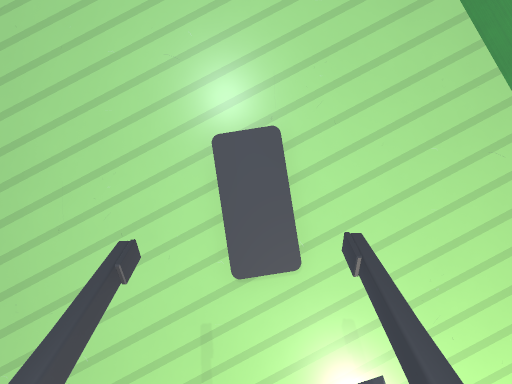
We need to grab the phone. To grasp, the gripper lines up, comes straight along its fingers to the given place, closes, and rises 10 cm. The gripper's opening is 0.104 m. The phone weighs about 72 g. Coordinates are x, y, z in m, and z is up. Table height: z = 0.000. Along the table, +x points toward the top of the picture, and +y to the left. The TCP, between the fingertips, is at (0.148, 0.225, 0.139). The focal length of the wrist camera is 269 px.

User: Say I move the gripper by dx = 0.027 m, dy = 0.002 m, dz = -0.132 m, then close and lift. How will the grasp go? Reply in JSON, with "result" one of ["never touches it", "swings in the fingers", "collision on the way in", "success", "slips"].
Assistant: {"result": "success"}
